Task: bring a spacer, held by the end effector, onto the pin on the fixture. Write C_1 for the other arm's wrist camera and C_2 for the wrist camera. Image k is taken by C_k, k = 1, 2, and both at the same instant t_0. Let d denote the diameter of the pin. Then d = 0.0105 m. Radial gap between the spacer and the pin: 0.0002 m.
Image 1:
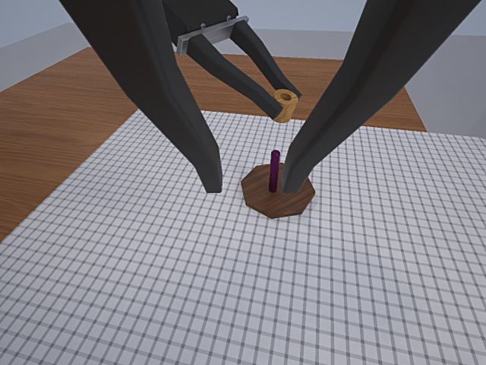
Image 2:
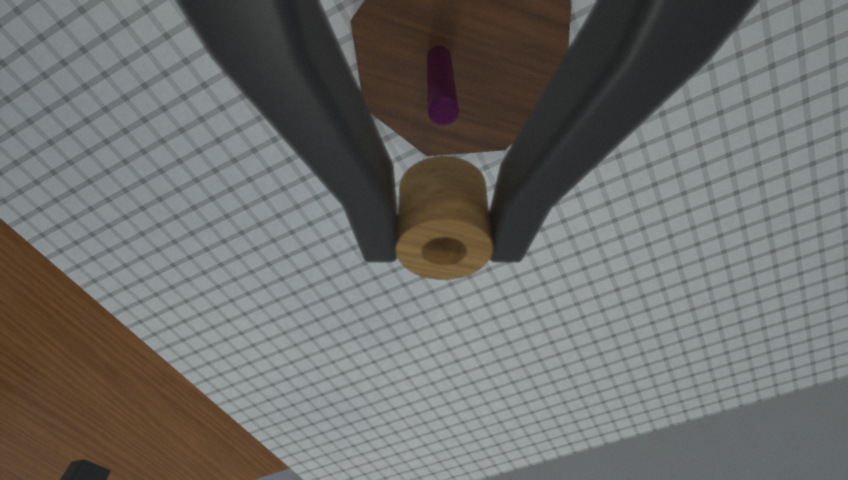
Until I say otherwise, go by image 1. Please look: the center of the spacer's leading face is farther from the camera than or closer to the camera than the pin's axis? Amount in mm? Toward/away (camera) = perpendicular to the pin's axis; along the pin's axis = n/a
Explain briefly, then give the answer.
Image 1: leading end at [279, 115], pin at [275, 152]
Image 2: leading end at [442, 188], pin at [443, 112]
Let g be the gap along the axis, d the offset away from image 1's camera, and s the offset to the right in image 1
s ≈ 0.8 mm
In image 1 it looks 35.9 mm out along the axis: 0.79 g + 0.61 d = 35.9
In image 2 it looks -1.9 mm across the axis (right is positive): 0.89 d + 0.45 s = -1.9
Solving: g = 47.4 mm, d = -2.5 mm
Answer: 2.5 mm closer
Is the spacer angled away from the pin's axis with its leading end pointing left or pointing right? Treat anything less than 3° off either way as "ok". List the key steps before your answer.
Leading end at [279, 115]
20 mm back along its center line: [285, 98]
If it were straight, that would be at [281, 96]
The difference has a component of 4.6 px right
At about 1.09 px/mm, that's 4.6 / 1.09 = 4.2 mm
Its rear end leans asin(4.2 / 20) = 12° that way, so its leading end points left
Answer: Left
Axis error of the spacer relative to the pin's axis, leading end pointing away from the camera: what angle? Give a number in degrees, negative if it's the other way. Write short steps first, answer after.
Leading end at [279, 115]
20 mm back along its center line: [285, 98]
If it were straight, that would be at [281, 96]
The difference has a component of 1.4 px closer to the camera
At about 0.51 px/mm, that's 1.4 / 0.51 = 2.7 mm
Its rear end leans asin(2.7 / 20) = 8° that way, so its leading end points farther from the camera
Answer: 8
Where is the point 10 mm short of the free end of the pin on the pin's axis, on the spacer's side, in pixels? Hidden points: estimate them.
[276, 144]
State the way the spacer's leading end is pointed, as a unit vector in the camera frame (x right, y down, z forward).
[-0.16, 0.57, 0.81]
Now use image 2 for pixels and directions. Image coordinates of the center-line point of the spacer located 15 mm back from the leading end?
[443, 231]
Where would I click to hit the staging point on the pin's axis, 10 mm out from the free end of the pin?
[444, 124]
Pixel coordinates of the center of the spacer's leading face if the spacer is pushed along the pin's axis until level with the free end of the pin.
[438, 118]
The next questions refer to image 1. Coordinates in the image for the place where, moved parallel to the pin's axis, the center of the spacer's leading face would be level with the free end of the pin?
[276, 153]
